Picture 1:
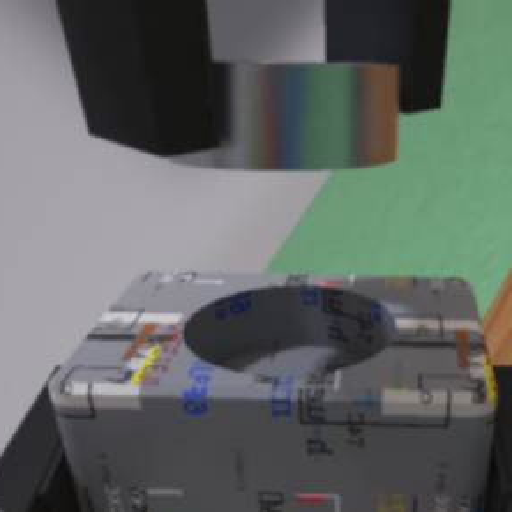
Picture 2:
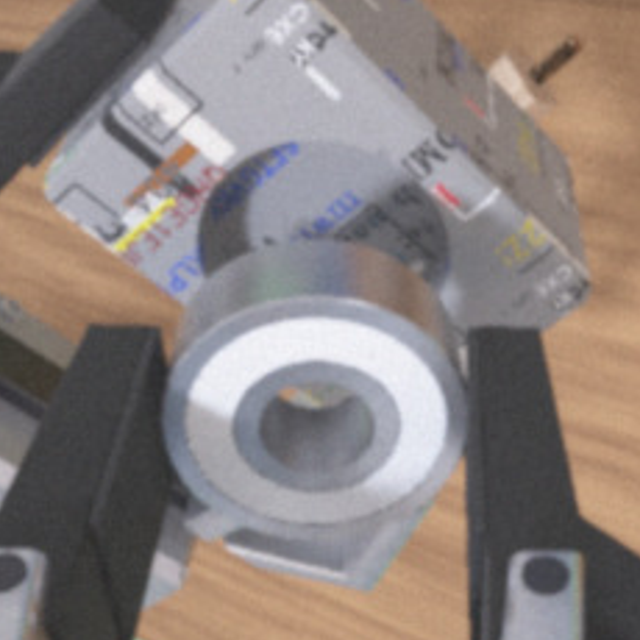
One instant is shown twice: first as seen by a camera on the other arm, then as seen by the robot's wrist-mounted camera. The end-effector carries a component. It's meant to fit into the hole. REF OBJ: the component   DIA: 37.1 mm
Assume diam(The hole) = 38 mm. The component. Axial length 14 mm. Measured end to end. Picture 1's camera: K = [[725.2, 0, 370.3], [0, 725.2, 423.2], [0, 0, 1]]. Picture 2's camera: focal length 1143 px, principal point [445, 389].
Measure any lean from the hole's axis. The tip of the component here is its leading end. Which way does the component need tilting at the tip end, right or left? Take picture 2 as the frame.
Right
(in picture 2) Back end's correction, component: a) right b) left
b
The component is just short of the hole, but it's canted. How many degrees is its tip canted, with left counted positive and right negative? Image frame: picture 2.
+4°
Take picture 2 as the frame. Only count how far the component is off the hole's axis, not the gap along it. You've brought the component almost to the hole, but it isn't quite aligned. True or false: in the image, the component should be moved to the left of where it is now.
True
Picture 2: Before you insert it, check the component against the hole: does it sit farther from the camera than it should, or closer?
Closer
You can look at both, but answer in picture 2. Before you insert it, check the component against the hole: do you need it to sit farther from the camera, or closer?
Farther
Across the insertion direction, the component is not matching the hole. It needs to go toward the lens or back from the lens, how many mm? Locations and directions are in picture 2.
Back from the lens, 2.0 mm.
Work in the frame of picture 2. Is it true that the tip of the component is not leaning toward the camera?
Yes
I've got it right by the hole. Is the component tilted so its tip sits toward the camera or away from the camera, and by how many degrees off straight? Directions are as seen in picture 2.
Tip away from the camera, 5°
